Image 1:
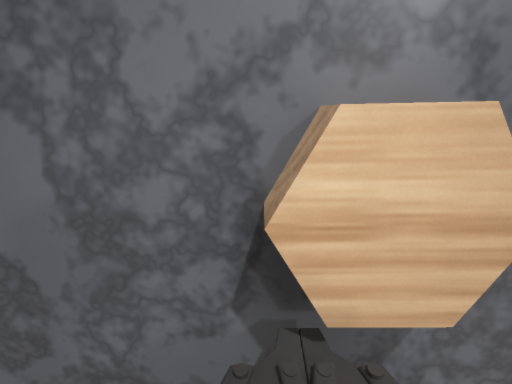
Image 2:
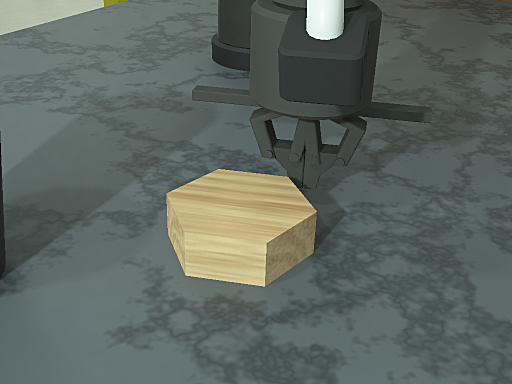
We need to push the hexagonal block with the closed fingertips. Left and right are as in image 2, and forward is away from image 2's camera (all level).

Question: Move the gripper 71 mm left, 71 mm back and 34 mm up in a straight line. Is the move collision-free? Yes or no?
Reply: No
